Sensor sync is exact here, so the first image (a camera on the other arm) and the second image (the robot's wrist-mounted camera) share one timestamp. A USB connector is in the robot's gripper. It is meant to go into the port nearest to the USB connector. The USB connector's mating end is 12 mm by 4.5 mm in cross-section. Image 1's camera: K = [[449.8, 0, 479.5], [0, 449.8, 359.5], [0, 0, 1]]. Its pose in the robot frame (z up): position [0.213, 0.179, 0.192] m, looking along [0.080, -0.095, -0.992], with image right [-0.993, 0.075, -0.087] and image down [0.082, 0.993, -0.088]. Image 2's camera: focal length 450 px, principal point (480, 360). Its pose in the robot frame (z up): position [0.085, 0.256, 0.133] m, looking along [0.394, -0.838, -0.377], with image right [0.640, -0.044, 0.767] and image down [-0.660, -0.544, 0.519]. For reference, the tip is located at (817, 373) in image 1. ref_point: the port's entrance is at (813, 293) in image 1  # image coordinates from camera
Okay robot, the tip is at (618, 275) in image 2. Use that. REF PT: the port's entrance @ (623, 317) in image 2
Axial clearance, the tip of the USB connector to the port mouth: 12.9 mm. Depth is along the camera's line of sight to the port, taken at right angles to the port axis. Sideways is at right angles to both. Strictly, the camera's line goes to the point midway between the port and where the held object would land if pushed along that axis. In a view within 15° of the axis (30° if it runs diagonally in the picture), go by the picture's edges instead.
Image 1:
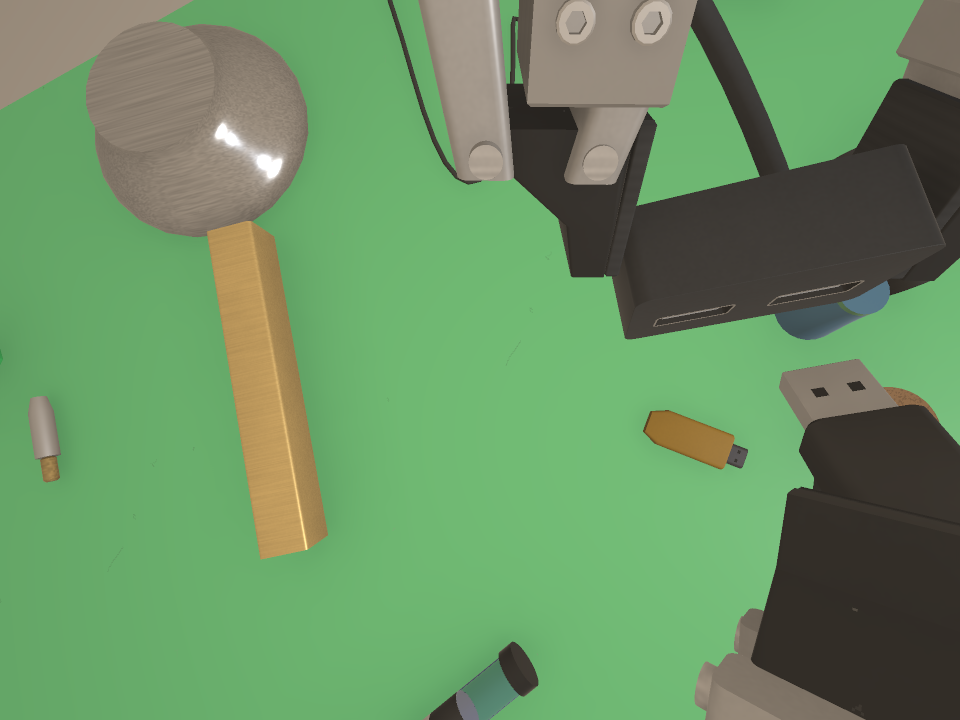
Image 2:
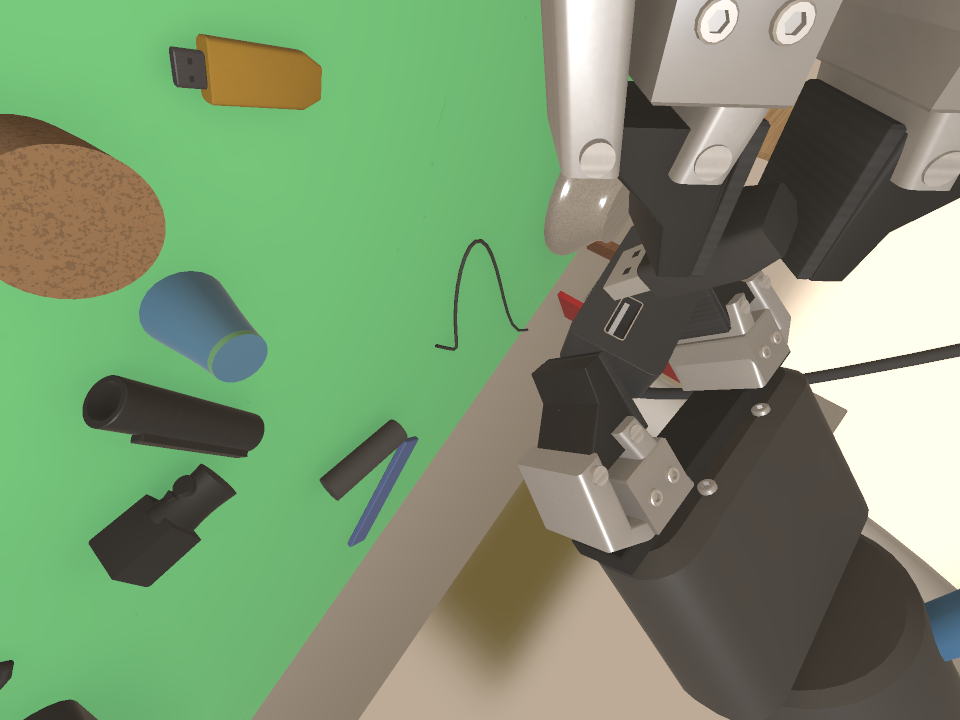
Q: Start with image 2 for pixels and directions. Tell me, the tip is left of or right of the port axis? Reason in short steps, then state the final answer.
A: Tip at (618, 275), port at (623, 317)
Gap along the axis ≈ 12.9 mm
Pushed straight in, it lands at (604, 305)
Its miss has a component of 22.5 px left
Scale that way ≈ 3.98 px/mm
Offset = 22.5 / 3.98 = 5.7 mm
Answer: Left

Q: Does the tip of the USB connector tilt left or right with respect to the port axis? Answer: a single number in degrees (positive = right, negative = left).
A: -33

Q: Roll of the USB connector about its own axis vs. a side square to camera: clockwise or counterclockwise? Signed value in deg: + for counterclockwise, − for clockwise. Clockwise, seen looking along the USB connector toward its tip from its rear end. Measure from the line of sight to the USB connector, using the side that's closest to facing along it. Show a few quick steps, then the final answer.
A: Across its tip, its midline runs from (612, 269) to (624, 282)
Square to the camera, that would run from (615, 266) to (621, 285)
So it's rolled about 33° counterclockwise
Answer: 33

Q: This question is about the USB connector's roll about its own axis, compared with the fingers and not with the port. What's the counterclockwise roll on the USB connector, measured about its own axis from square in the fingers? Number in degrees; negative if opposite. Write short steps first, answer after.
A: Across its tip, its midline runs from (612, 269) to (624, 282)
Square in the fingers, that would run from (611, 274) to (625, 277)
So it's rolled about 33° clockwise
Answer: -33

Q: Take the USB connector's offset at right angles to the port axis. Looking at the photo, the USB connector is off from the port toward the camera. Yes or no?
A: No

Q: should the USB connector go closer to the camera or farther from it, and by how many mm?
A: closer to the camera, 0.6 mm

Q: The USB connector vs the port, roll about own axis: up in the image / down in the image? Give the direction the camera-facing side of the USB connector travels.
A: Down

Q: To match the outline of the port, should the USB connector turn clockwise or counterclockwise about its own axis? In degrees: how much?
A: Clockwise, 2 degrees

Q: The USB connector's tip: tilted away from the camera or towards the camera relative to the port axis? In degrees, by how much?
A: Away, 2 degrees
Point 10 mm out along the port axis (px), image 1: (831, 349)
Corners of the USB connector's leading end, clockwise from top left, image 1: (781, 371), (859, 357), (852, 374), (777, 387)
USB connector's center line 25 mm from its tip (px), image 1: (911, 505)
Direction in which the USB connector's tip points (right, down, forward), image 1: [0.01, -0.70, 0.71]
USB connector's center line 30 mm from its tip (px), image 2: (746, 231)
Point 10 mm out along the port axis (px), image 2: (636, 295)
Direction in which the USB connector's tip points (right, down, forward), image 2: [-0.47, 0.09, 0.88]
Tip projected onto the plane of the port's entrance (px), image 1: (795, 304)
